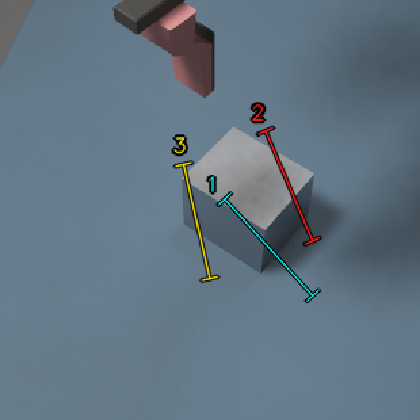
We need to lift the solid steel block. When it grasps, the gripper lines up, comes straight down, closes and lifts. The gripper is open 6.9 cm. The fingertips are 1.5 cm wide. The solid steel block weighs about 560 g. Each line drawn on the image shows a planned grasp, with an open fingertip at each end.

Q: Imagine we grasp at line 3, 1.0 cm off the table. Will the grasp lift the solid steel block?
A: No
